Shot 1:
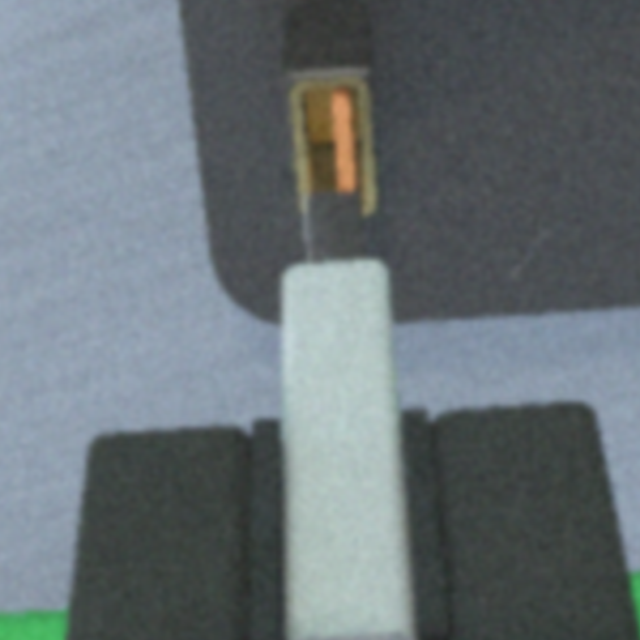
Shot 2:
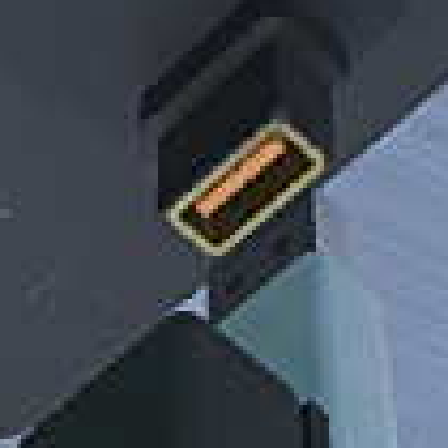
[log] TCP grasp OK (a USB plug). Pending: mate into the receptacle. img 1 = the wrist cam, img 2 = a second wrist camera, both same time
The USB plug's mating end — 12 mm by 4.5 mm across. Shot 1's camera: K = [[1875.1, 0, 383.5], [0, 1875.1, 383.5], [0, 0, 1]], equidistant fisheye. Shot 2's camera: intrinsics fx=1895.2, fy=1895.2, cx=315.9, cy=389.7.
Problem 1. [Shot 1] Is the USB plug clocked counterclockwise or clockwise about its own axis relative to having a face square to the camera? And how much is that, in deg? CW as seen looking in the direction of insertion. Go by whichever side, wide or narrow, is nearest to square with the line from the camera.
Counterclockwise, 2°

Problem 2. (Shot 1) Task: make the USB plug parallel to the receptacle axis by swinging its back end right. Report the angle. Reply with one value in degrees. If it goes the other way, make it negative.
0

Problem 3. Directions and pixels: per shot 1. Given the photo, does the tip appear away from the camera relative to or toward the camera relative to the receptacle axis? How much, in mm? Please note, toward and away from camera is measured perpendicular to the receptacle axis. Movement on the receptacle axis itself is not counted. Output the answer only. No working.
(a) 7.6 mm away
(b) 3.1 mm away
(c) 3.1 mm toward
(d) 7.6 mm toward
b

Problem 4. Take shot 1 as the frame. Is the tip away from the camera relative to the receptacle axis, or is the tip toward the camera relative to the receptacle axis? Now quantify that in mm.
Away, 3.1 mm
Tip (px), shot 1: [337, 251]
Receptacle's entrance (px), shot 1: [333, 149]
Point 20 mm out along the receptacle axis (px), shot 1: [339, 279]
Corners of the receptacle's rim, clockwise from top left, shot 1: [300, 88], [357, 84], [366, 207], [310, 211]
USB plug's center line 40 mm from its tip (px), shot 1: [352, 589]
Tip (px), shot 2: [276, 242]
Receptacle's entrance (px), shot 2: [246, 189]
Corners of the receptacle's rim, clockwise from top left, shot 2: [175, 215], [277, 127], [317, 163], [216, 249]
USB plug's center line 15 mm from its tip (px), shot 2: [281, 352]
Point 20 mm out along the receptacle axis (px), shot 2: [249, 324]
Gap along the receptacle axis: 11.5 mm
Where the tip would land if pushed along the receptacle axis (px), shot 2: [272, 168]
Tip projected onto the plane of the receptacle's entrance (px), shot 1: [334, 179]
